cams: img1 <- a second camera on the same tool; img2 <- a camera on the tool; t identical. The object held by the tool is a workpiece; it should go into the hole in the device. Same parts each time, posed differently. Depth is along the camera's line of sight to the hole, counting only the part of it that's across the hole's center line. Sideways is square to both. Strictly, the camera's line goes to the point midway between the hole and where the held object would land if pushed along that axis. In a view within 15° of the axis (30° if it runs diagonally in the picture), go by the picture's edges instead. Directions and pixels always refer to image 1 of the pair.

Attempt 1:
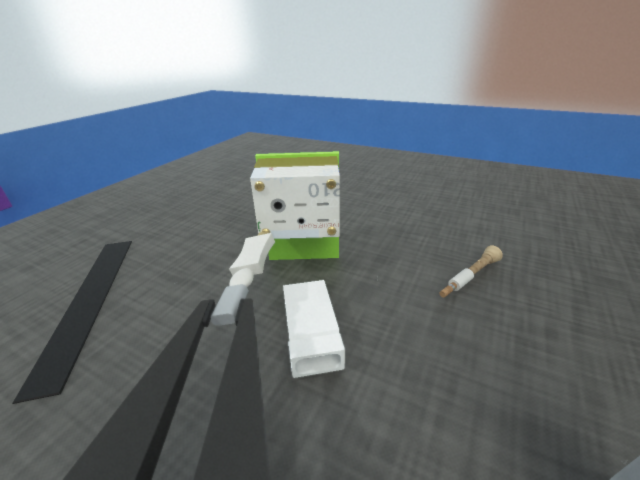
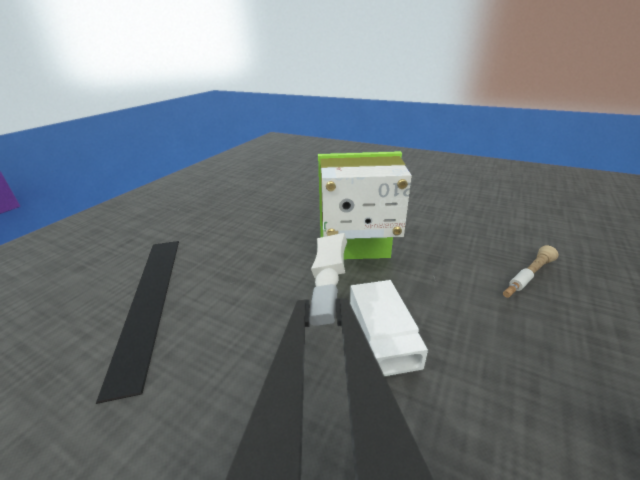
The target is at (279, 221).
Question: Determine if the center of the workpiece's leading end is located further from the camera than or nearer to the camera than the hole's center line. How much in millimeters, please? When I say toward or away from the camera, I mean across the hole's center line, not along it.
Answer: Further, 4.3 mm
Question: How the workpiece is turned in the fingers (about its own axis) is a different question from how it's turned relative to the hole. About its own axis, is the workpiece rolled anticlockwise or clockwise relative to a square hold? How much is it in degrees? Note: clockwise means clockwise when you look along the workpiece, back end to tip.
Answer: Anticlockwise, 15°
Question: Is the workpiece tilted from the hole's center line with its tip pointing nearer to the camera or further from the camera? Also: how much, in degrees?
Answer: Nearer, 2°

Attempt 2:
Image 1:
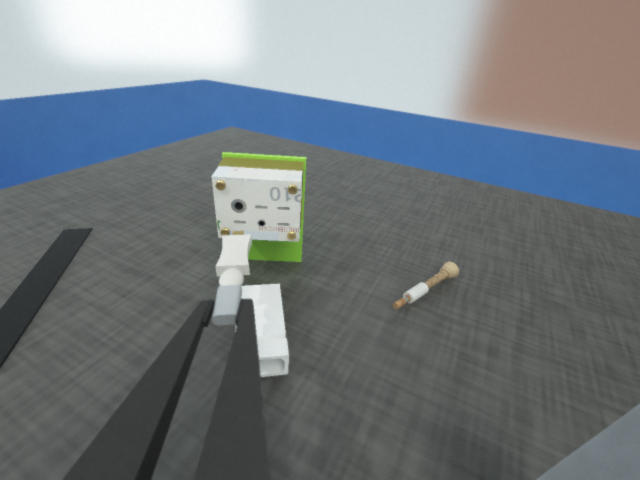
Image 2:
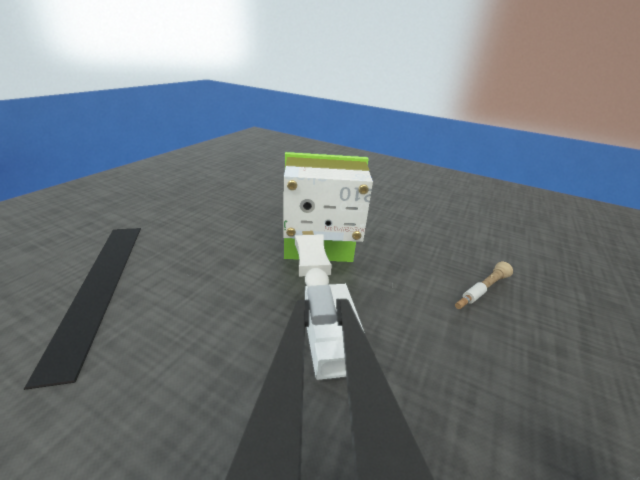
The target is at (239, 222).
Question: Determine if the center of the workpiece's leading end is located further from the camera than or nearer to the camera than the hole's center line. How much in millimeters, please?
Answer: Further, 0.7 mm
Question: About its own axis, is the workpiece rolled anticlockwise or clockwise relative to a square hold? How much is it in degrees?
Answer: Clockwise, 4°

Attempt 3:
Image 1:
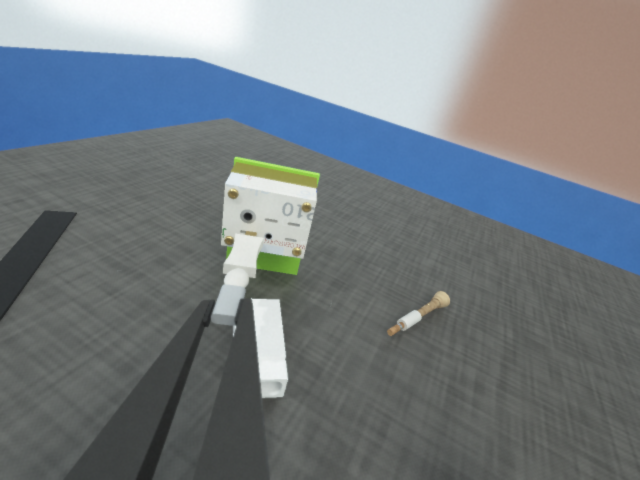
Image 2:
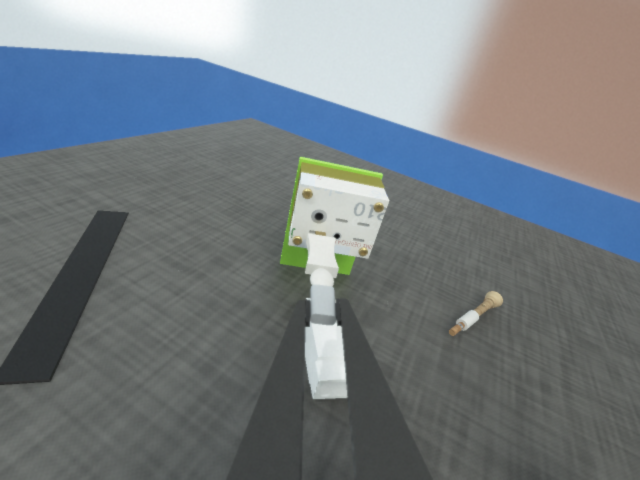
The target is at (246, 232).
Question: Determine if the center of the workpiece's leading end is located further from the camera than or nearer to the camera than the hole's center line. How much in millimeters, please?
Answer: Nearer, 1.5 mm
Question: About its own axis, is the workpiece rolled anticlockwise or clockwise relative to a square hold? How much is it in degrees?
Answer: Clockwise, 13°
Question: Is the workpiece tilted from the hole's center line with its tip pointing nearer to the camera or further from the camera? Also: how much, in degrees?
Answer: 0°

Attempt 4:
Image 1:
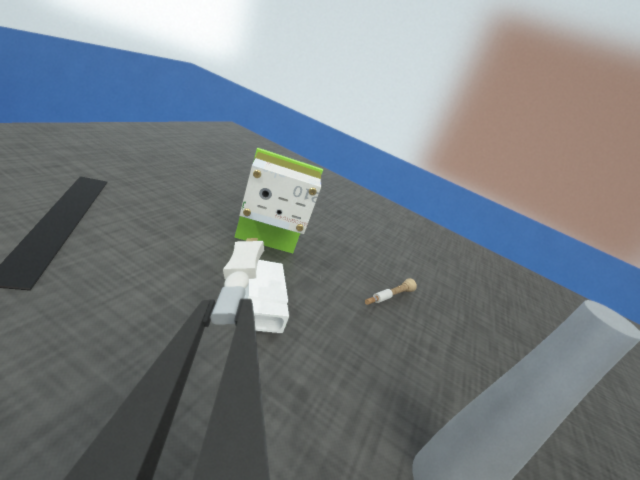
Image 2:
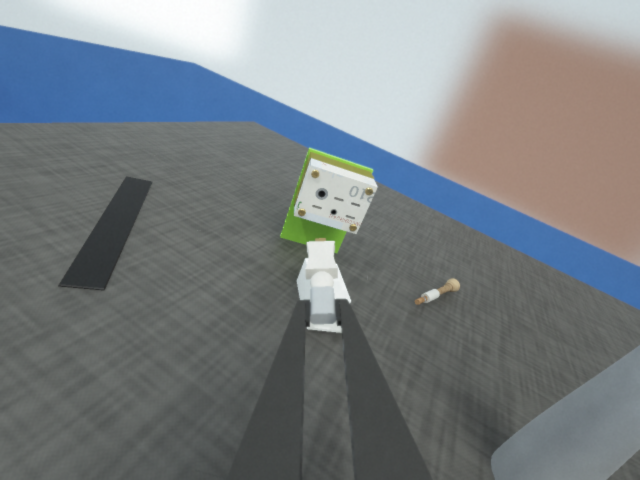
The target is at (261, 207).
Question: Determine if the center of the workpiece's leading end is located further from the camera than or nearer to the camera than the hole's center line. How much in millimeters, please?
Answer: Nearer, 3.6 mm
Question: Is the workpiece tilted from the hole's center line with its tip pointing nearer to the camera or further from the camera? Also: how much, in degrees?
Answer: Further, 1°

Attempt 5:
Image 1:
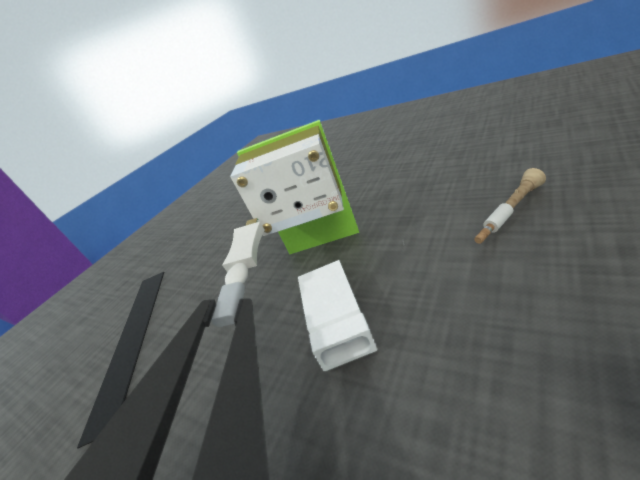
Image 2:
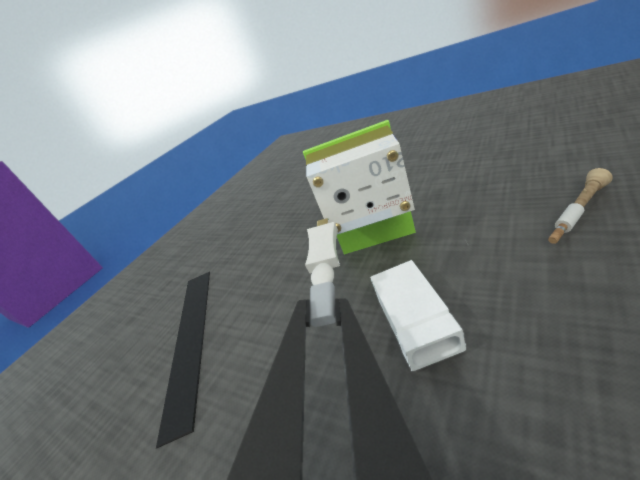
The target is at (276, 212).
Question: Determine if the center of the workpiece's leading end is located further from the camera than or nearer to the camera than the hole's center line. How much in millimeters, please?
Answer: Further, 9.5 mm
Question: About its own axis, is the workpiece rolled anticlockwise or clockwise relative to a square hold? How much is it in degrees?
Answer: Anticlockwise, 18°
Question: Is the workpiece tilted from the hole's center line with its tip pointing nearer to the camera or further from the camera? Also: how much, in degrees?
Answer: Nearer, 6°

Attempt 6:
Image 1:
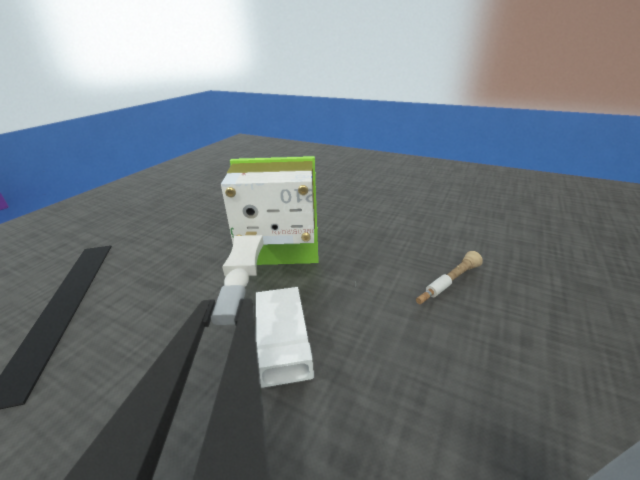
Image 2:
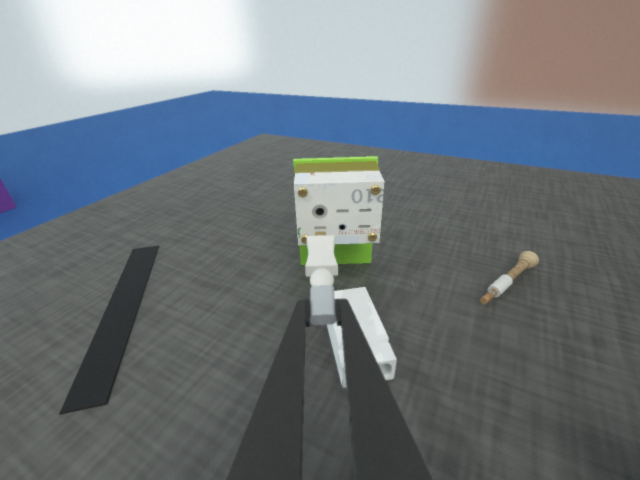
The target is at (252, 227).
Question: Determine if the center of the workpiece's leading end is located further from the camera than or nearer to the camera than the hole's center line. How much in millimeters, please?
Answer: 0.0 mm
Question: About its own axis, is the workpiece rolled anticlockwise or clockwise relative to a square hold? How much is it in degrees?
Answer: 0°
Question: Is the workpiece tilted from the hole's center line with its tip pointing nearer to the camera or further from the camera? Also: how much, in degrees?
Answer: 0°
